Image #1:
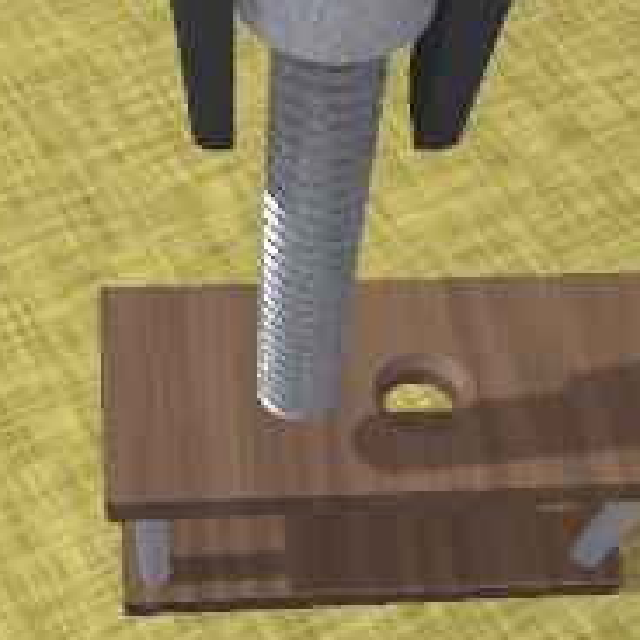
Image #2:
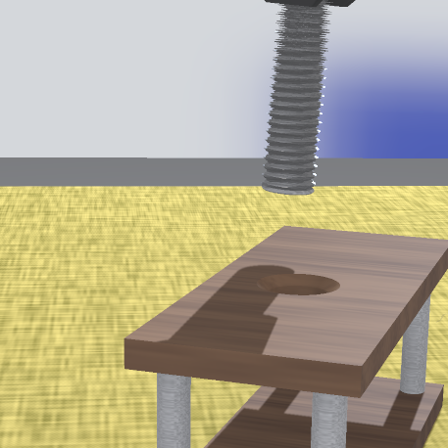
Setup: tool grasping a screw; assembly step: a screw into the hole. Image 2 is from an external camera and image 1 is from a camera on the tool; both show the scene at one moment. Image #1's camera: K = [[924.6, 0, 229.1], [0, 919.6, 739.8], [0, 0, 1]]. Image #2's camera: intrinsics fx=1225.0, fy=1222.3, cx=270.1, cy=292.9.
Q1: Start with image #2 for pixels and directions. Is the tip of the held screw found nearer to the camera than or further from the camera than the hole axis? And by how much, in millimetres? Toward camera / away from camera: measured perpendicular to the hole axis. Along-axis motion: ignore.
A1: Further, 20.9 mm
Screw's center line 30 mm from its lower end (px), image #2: (303, 22)
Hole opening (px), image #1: (425, 393)
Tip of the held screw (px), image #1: (296, 388)
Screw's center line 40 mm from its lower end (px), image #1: (330, 38)
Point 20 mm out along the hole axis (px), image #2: (302, 166)
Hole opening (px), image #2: (298, 284)
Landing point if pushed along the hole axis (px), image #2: (285, 254)
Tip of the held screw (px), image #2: (287, 190)
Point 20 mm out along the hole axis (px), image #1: (465, 281)
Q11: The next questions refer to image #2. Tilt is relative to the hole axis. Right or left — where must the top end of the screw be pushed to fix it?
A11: It must be pushed to the left.
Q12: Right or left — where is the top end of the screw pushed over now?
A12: It is pushed over to the right.
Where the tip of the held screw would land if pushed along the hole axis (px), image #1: (287, 448)
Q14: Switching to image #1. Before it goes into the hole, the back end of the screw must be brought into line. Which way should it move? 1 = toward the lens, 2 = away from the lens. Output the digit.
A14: 1
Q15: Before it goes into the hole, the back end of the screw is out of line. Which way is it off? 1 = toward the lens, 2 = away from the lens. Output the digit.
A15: 2
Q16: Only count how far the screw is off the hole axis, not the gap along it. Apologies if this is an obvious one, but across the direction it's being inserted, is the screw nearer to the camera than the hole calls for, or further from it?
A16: nearer
